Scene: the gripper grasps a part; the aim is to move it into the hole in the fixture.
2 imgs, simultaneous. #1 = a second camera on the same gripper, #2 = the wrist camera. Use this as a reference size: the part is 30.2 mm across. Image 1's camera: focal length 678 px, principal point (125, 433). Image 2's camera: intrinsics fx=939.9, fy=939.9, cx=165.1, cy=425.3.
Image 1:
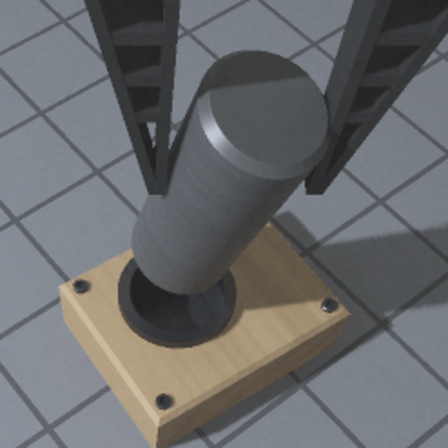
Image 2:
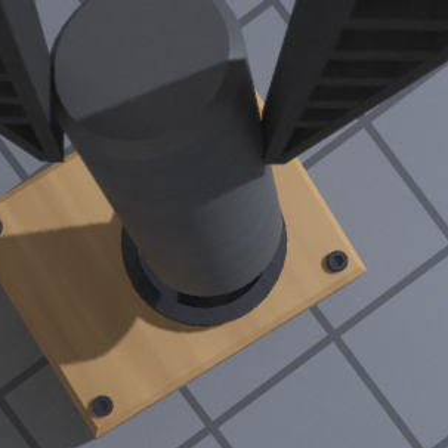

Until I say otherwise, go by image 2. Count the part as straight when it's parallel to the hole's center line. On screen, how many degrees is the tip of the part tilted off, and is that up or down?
11°, down
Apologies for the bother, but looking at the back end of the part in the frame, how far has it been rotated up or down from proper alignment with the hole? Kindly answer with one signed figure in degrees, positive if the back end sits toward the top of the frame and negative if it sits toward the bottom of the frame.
+11°
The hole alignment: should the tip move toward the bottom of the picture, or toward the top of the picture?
Up
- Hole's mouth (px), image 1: (177, 290)
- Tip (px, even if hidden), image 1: (179, 249)
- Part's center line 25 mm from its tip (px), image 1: (206, 206)
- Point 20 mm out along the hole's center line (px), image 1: (181, 251)
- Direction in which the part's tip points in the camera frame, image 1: [-0.21, 0.19, 0.96]
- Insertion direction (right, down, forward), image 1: [0.00, 0.38, 0.92]
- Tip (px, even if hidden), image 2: (211, 231)
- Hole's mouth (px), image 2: (204, 241)
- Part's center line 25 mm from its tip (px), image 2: (189, 178)
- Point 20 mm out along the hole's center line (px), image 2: (208, 222)
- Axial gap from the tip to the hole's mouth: 18.8 mm
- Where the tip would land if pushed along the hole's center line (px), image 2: (207, 248)
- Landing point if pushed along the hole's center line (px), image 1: (174, 286)
